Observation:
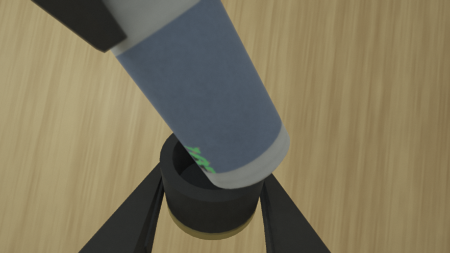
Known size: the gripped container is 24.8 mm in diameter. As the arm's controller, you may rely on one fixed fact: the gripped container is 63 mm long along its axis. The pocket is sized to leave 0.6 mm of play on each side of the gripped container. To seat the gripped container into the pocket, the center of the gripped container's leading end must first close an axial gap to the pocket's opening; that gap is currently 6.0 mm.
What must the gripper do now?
Tilt the gripped container's back end 33° to the right and 9° toward the viewer, pivoting on its leading end. Move the gripped container 10.6 mm to the left and 5.1 mm away from the viewer. Then guide it straight in.
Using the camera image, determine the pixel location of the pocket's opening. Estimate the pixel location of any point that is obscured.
(213, 154)
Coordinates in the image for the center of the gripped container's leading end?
(249, 158)
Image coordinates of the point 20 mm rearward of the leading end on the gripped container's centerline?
(213, 101)
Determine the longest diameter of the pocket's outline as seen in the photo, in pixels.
83
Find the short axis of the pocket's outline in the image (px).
63
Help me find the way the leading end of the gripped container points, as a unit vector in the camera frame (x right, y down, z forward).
[0.51, 0.74, 0.45]
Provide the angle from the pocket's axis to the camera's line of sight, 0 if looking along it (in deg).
41
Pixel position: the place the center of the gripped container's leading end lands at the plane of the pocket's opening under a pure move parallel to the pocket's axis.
(247, 171)
